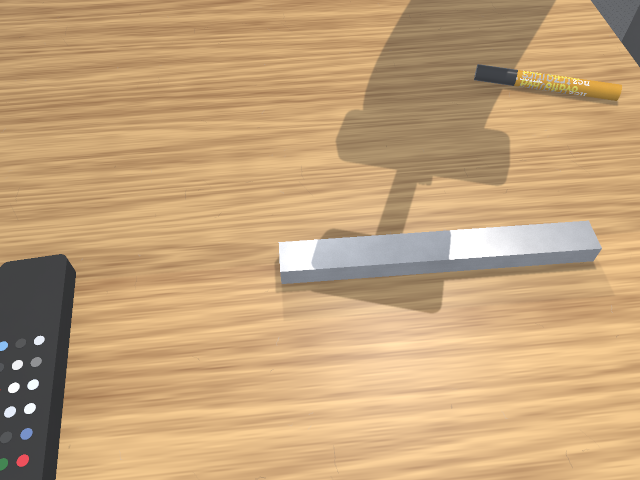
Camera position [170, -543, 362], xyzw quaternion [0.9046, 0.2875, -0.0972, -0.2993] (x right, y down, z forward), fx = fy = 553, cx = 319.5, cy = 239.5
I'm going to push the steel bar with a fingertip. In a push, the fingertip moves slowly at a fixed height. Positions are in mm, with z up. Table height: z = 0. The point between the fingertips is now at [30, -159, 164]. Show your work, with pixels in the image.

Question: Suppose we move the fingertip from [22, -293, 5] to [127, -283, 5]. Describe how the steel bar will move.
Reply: Center of mass: [437, 251]
Path: [350, 216] to [470, 268]
The line of the push goes through the center of mass.
That leaves almost no lever to turn it.
Answer: It slides along with almost no turn.
